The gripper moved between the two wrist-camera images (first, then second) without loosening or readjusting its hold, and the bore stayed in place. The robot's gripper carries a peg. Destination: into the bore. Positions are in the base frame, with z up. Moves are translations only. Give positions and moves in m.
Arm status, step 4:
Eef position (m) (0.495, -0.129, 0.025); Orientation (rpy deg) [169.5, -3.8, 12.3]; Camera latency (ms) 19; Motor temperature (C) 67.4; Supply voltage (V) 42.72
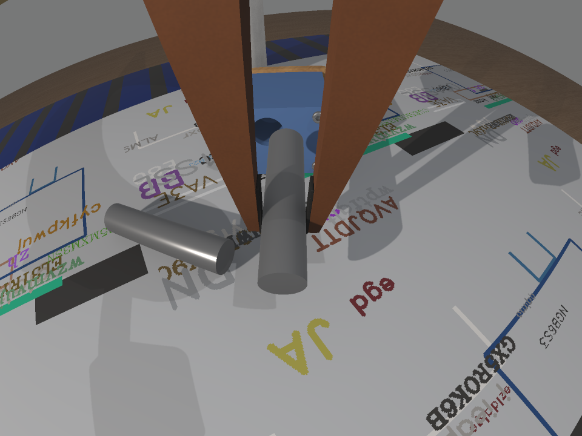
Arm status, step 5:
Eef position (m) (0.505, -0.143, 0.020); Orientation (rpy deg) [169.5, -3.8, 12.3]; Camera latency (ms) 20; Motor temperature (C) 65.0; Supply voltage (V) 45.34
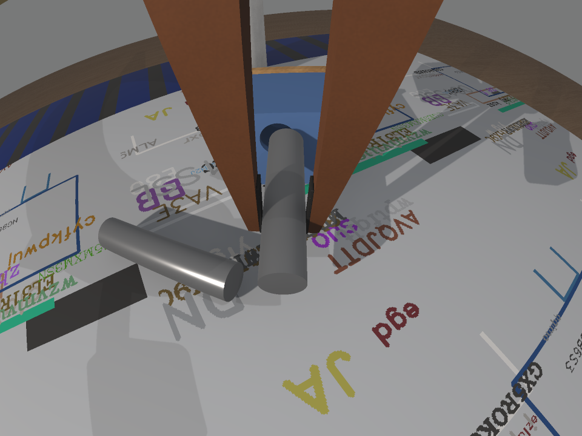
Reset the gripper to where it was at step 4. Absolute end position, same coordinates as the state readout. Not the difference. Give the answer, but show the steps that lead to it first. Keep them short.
Now at (0.505, -0.143, 0.020)
Move by (-0.010, 0.014, 0.005)
x: 0.505 - 0.010 = 0.495
y: -0.143 + 0.014 = -0.129
z: 0.020 + 0.005 = 0.025
Answer: (0.495, -0.129, 0.025)
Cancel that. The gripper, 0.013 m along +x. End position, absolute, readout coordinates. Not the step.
(0.518, -0.143, 0.020)
